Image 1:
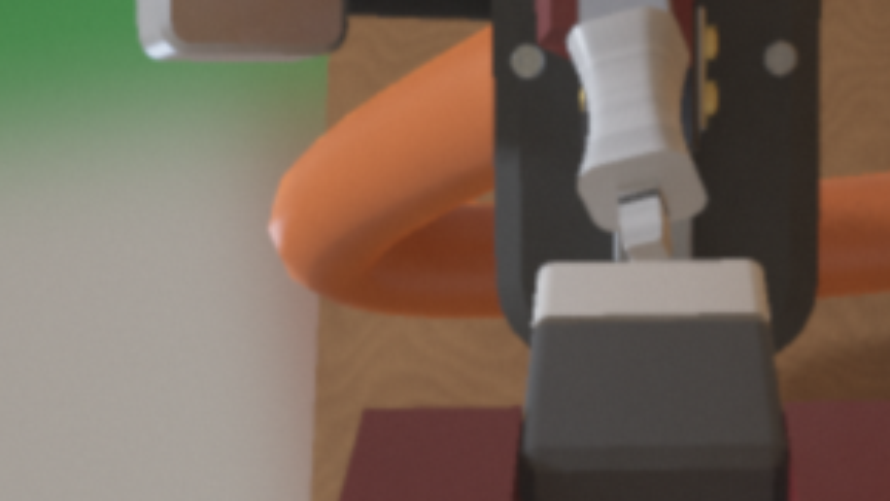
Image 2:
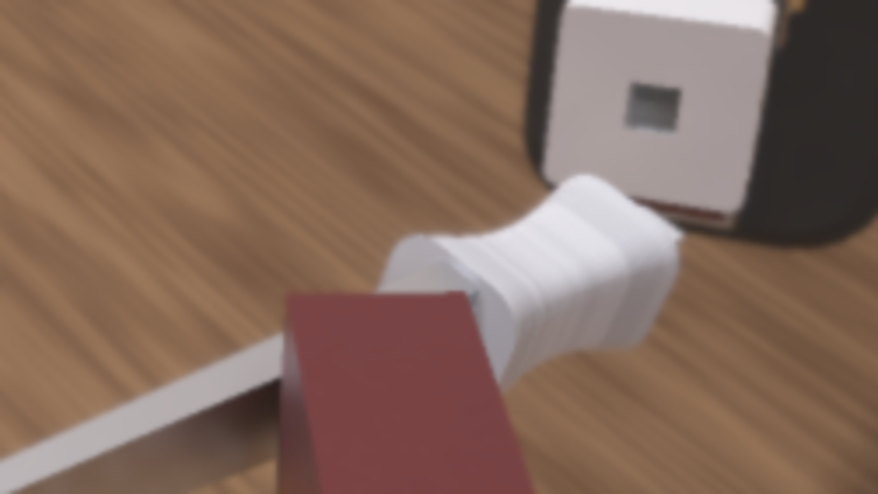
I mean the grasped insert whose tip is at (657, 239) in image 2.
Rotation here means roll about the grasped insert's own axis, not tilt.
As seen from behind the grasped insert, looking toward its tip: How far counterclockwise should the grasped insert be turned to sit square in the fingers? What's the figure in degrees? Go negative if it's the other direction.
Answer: +21
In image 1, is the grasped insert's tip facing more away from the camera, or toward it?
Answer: Toward
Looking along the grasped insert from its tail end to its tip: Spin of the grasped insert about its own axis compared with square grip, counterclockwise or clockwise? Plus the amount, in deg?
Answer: 21 degrees clockwise
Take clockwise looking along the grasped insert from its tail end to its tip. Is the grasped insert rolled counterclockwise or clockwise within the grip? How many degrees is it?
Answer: 21 degrees clockwise
